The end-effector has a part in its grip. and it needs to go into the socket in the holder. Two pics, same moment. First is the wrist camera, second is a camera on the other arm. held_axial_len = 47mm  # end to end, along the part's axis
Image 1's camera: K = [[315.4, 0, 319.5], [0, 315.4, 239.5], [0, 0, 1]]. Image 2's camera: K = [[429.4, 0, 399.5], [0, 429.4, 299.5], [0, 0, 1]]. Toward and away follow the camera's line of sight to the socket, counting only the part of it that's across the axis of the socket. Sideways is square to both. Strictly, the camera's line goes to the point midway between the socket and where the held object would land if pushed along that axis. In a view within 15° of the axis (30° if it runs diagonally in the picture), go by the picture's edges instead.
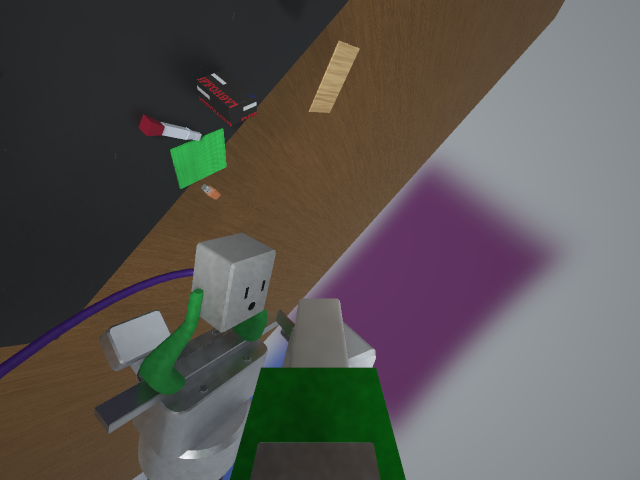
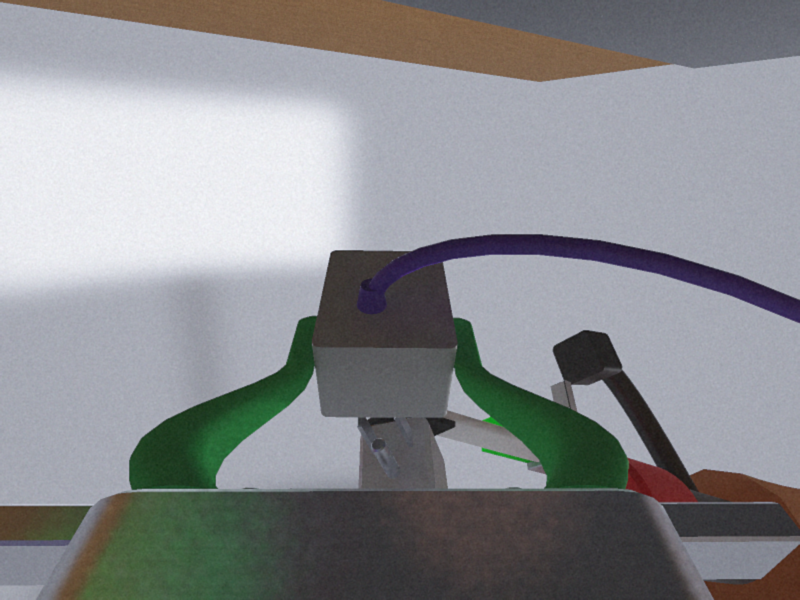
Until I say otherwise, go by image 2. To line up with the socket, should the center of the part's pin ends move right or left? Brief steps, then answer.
Tip at (377,427), socket at (372,375)
Gap along the axis ≈ 24.2 mm
Pushed straight in, it lands at (377,375)
Its miss has a component of 4.9 px right
Scale that way ≈ 3.54 px/mm
Offset = 4.9 / 3.54 = 1.4 mm
So: Left
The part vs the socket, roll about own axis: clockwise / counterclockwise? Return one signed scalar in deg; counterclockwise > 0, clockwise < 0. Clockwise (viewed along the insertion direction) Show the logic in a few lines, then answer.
Across its tip, its midline runs from (356,432) to (399,423)
Matched to the socket, that would run from (356,431) to (399,423)
So it's rolled about 1° clockwise
So: -1
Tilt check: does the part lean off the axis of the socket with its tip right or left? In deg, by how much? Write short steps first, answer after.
Tip at (377,427)
30 mm back along its center line: (403,474)
If it were straight, that would be at (377,478)
The difference has a component of 25.8 px right
At about 2.78 px/mm, that's 25.8 / 2.78 = 9.3 mm
Its rear end leans asin(9.3 / 30) = 18° that way, so its tip points left
So: 18° left
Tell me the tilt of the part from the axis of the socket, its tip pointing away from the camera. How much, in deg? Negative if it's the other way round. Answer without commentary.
-1
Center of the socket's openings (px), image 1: (253,297)
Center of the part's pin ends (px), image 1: (286,320)
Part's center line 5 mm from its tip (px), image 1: (291,326)
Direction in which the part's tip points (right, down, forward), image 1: [-0.61, -0.41, 0.67]
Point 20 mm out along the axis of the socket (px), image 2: (373,419)
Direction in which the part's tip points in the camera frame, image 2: [-0.28, -0.74, -0.61]
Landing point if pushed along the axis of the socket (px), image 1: (251,298)
